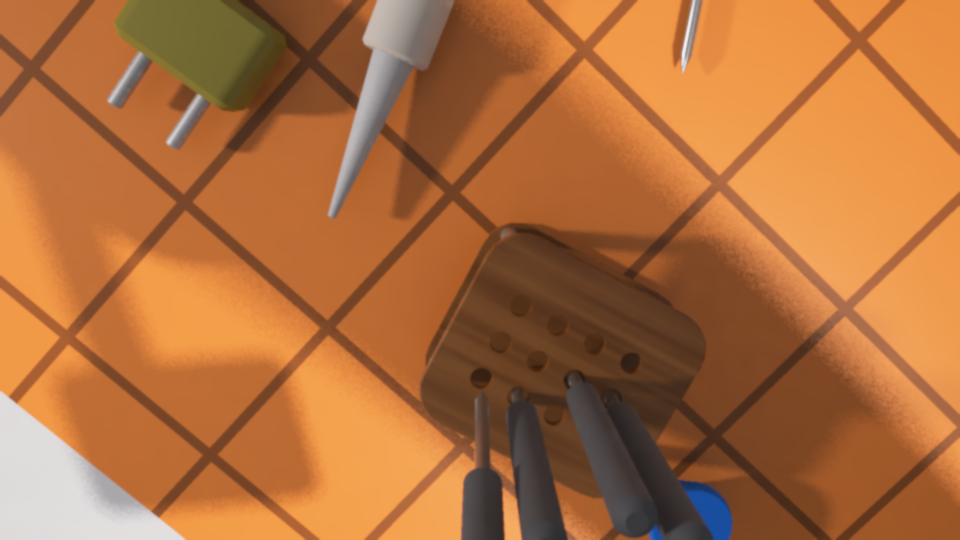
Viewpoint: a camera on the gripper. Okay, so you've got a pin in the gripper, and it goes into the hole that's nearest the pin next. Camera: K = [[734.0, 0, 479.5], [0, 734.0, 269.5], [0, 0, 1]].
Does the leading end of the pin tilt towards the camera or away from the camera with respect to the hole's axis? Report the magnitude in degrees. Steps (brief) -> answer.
If it were straight, the pin would be seen about 19° from end-on
It's seen about 27° from end-on
Its tail end leans 27 - 19 = 8° away from the camera, so its leading end points towards the camera
Answer: 8° towards
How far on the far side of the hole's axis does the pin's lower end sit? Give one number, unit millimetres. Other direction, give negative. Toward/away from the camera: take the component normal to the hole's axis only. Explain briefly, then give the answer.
Leading end at (482, 391), hole at (481, 378)
Gap along the axis ≈ 11.1 mm
Pushed straight in, it lands at (481, 377)
Its miss has a component of 0.6 px towards the camera
Scale that way ≈ 3.61 px/mm
Offset = 0.6 / 3.61 = 0.2 mm
Answer: -0.2
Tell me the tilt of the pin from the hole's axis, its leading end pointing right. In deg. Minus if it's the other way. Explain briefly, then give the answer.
Leading end at (482, 391)
50 mm back along its center line: (482, 514)
If it were straight, that would be at (486, 481)
The difference has a component of 4.8 px left
At about 5.39 px/mm, that's 4.8 / 5.39 = 0.9 mm
Its tail end leans asin(0.9 / 50) = 1° that way, so its leading end points right
Answer: 1
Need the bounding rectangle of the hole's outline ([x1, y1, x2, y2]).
[470, 367, 492, 389]
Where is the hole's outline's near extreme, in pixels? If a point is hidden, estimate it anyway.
(480, 367)
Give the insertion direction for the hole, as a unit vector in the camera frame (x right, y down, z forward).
[-0.01, -0.17, 0.99]
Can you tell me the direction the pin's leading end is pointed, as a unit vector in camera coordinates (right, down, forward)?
[0.00, -0.30, 0.95]
